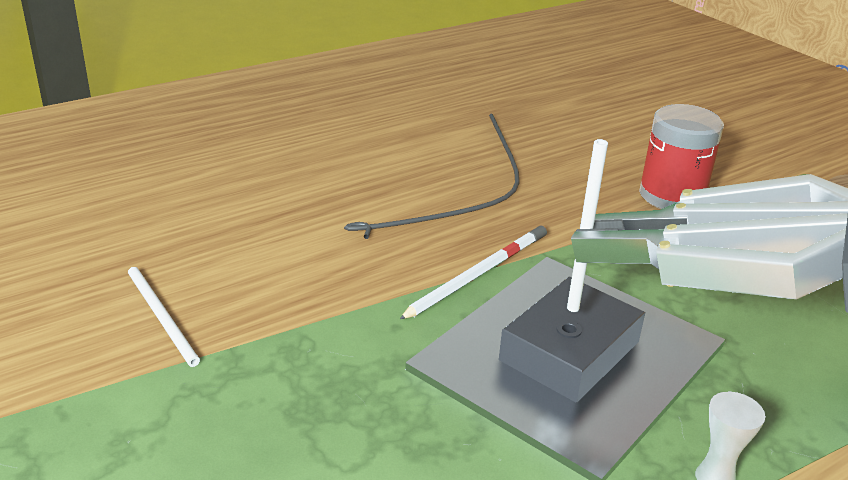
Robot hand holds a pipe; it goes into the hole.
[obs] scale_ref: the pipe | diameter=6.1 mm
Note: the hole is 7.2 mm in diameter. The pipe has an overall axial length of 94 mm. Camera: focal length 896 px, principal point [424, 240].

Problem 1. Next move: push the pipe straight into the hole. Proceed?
Yes. It's lined up and straight, so slide it straight in.
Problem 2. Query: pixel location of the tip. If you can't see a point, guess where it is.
[573, 308]
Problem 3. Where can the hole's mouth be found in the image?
[569, 328]
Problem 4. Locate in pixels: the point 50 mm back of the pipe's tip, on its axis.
[587, 224]
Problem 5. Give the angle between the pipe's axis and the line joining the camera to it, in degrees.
53°
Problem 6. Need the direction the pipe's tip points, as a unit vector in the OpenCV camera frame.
[-0.04, 0.83, 0.55]
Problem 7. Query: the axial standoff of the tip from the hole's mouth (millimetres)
13.1 mm
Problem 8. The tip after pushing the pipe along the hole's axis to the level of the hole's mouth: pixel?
[569, 328]
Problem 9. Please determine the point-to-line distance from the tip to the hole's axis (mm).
0.2 mm
